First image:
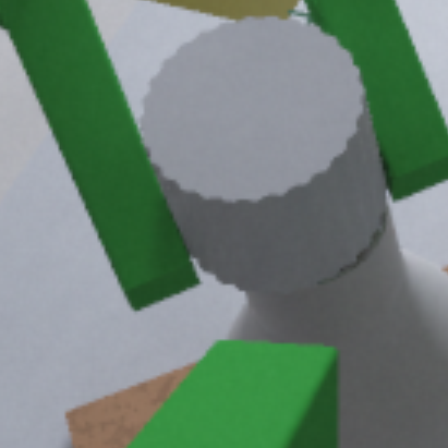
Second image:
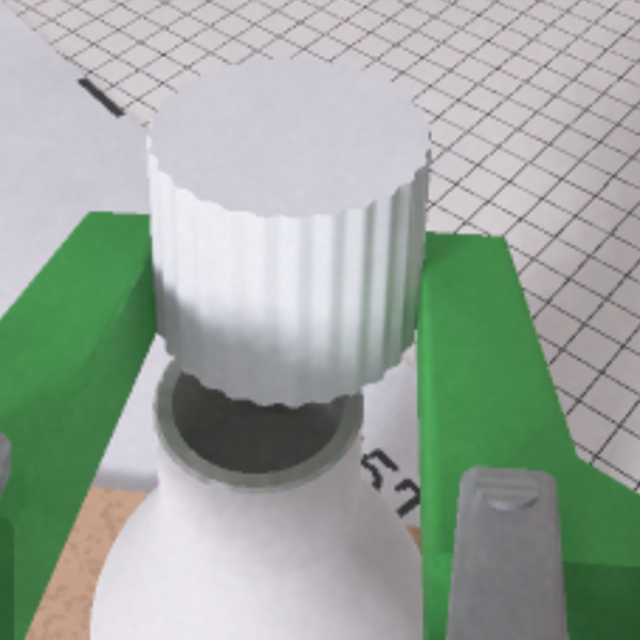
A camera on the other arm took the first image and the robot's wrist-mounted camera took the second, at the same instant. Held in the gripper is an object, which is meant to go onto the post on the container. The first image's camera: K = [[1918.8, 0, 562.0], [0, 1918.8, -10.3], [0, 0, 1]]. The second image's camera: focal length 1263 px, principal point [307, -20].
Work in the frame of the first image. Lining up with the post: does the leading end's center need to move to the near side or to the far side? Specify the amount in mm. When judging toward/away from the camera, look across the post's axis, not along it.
Far side, 4 mm
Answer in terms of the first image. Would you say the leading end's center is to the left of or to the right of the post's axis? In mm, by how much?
Left, 3 mm
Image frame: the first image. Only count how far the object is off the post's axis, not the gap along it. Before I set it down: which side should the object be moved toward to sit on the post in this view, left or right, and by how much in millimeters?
Right, 3 millimeters
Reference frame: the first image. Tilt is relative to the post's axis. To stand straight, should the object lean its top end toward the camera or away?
away
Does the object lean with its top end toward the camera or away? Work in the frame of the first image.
toward
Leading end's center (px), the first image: [282, 201]
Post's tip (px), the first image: [306, 216]
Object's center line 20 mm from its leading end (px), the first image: [257, 122]
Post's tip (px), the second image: [258, 398]
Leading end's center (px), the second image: [287, 307]
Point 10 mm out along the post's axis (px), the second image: [257, 338]
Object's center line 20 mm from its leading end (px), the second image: [289, 161]
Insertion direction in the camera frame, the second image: [0.00, 0.84, 0.54]
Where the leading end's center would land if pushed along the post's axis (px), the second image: [287, 371]
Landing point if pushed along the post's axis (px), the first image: [297, 245]
